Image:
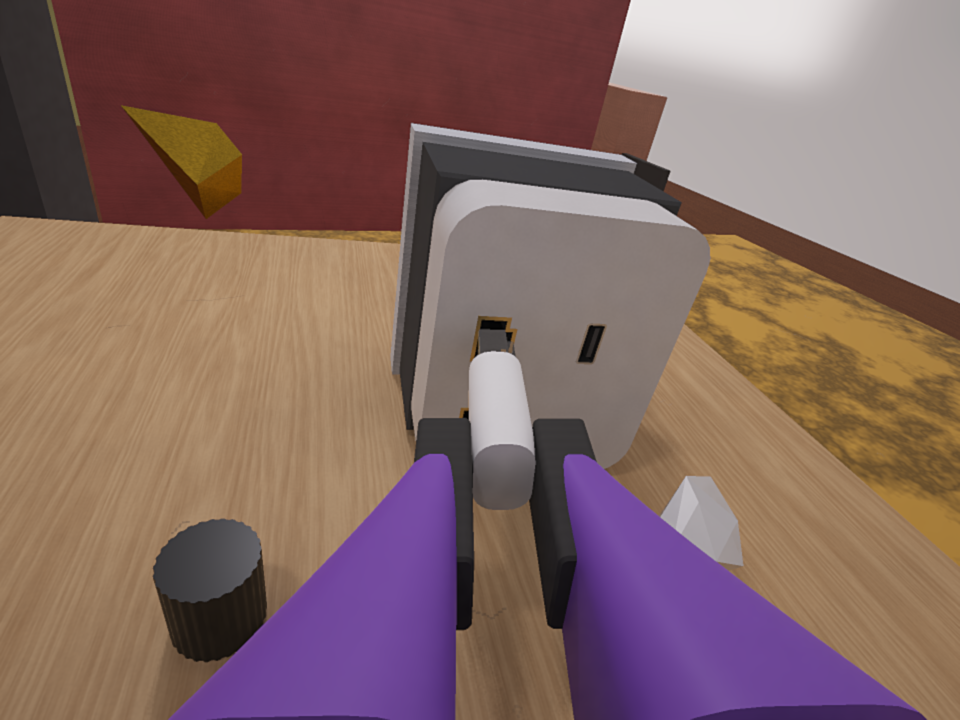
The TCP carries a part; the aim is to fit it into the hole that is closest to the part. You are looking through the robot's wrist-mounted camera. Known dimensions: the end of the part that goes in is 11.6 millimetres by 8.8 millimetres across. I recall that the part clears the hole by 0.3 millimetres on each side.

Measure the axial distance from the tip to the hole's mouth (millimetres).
6.4

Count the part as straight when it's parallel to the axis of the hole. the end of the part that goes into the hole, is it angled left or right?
right

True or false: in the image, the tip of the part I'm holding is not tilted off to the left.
True

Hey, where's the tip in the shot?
(490, 349)

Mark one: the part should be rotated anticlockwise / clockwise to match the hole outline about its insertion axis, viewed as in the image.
clockwise

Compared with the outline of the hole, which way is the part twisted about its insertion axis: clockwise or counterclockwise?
It's twisted counterclockwise.

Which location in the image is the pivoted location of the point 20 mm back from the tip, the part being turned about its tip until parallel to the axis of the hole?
(510, 397)

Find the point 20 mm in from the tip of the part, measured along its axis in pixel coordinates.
(495, 396)

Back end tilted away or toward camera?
toward

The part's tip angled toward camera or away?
away

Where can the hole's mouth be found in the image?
(490, 339)

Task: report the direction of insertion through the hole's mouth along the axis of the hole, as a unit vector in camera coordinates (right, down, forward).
[-0.20, -0.56, 0.81]

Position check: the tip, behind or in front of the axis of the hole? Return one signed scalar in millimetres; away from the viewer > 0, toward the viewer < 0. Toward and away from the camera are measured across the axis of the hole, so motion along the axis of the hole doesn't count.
-1.7

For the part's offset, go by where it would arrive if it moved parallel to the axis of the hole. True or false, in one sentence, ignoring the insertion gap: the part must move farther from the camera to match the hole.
True, it must move farther from the camera.

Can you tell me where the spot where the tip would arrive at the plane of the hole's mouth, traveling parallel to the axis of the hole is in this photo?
(485, 336)
